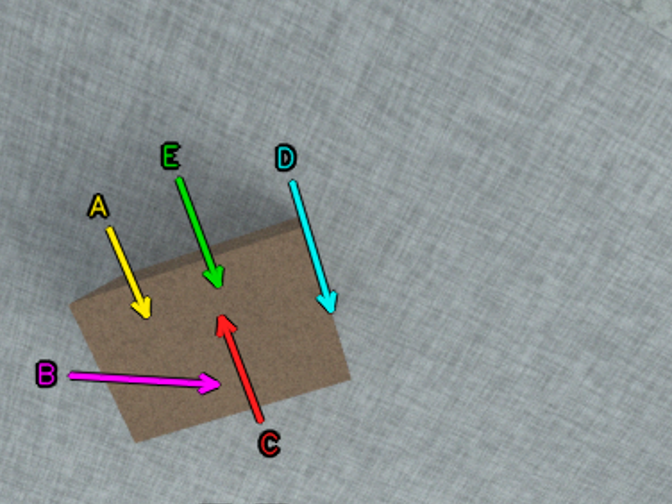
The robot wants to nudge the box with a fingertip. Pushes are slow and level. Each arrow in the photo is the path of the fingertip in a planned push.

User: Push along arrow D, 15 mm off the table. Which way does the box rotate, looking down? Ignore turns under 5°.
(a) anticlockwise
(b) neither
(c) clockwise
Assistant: c
